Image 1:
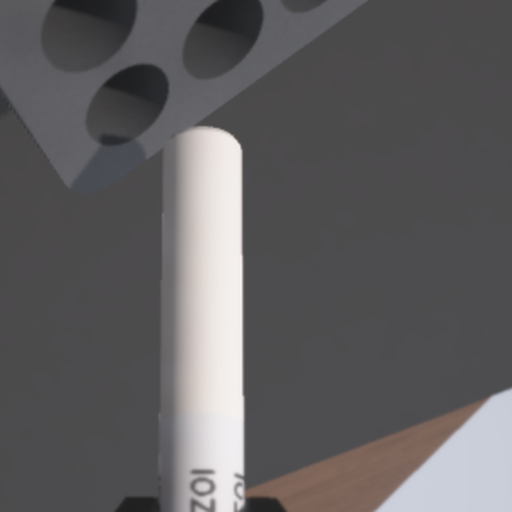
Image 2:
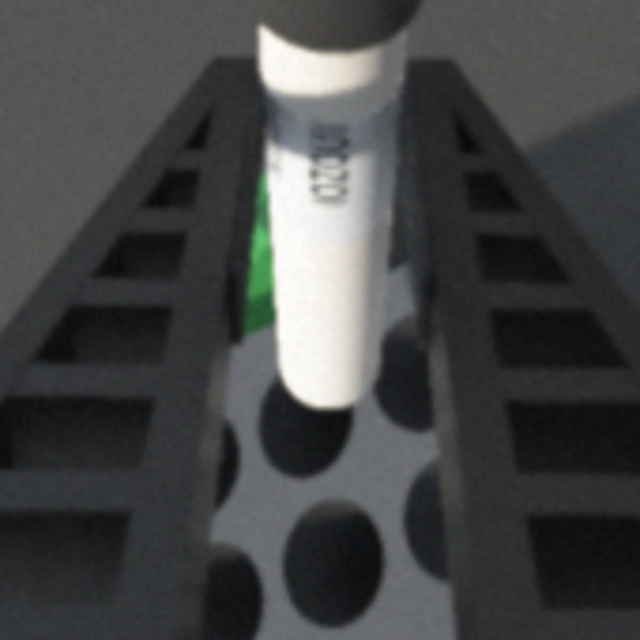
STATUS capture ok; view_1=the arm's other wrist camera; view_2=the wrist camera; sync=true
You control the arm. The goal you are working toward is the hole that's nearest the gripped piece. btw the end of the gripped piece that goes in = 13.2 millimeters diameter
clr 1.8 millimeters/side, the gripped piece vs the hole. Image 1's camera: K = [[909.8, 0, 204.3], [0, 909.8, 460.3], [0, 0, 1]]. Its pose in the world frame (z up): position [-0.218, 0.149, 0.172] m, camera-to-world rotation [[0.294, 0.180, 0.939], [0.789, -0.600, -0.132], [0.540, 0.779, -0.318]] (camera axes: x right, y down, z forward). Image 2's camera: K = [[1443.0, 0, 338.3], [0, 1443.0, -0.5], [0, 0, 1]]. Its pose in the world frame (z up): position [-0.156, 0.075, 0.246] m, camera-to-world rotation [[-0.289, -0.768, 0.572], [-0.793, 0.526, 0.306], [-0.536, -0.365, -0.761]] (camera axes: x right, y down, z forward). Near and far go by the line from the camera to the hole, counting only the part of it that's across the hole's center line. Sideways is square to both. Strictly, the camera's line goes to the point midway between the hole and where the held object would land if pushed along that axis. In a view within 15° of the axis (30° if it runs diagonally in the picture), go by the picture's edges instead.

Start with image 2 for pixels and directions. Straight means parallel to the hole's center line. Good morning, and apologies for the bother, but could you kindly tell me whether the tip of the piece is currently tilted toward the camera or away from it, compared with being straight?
Away
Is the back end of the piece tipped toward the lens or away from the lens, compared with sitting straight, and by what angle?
Toward the lens, 28°
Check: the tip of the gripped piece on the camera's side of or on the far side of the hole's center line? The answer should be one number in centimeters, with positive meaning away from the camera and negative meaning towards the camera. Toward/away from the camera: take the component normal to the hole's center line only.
0.51
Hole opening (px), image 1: (127, 106)
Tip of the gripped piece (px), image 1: (202, 146)
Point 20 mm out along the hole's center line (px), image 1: (189, 184)
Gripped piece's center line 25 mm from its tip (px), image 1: (201, 284)
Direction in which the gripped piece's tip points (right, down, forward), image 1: [0.00, -0.98, 0.20]
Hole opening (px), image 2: (422, 370)
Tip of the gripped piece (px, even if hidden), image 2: (330, 362)
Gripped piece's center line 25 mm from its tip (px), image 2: (331, 282)
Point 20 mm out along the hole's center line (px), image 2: (347, 344)
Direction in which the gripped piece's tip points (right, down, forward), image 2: [-0.01, 0.59, 0.81]
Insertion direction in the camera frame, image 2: [0.54, 0.37, 0.76]
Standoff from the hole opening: 1.50 cm
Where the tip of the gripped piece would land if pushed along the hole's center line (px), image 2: (387, 380)
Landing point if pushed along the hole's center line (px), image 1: (156, 88)
